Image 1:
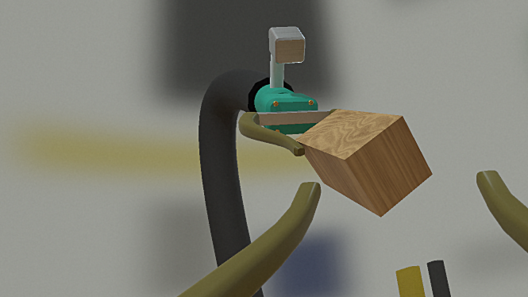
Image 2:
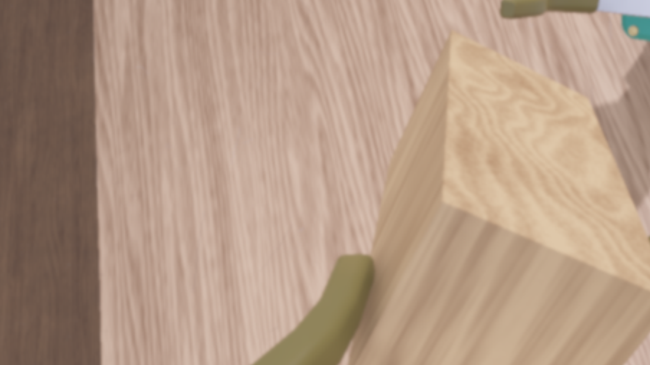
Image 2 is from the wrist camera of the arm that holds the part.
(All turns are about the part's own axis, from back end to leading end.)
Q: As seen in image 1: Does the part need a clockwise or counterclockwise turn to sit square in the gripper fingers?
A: clockwise

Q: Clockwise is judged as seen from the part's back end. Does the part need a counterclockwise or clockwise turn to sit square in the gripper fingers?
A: counterclockwise

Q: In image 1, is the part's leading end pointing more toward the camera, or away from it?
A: toward

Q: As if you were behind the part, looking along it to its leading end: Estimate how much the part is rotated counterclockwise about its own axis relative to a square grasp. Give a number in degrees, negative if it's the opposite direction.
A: -31

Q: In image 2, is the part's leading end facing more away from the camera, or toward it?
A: away
